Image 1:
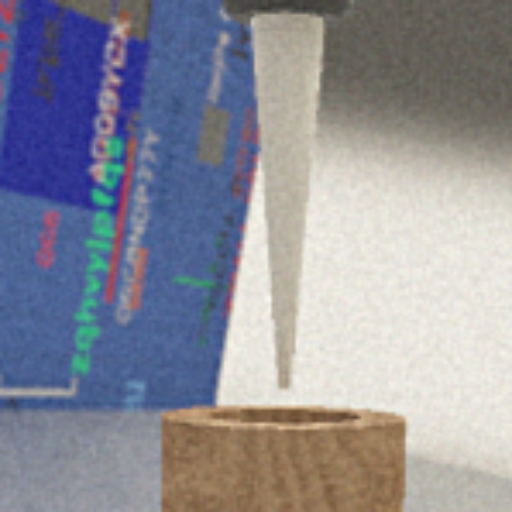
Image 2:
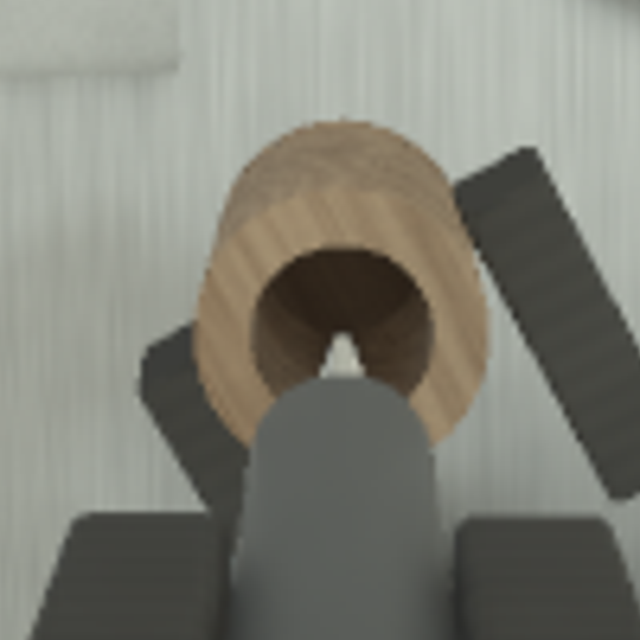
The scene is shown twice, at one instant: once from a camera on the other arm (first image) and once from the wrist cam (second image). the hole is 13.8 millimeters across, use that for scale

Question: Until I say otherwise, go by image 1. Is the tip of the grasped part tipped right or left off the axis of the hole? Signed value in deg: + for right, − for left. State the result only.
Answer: 0.0
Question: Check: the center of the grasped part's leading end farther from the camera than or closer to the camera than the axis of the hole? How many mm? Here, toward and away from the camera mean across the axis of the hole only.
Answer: 0.0 mm
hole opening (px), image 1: [284, 415]
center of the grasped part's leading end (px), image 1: [284, 390]
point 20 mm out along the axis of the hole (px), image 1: [286, 186]
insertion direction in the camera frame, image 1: [-0.01, 0.98, 0.19]
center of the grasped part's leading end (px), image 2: [342, 343]
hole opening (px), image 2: [342, 336]
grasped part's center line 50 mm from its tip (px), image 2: [341, 551]
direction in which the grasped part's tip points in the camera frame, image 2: [0.00, -0.26, 0.97]
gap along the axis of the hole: 2.3 mm
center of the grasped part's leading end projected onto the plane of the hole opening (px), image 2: [342, 336]
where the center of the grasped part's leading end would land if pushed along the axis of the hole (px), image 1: [284, 415]
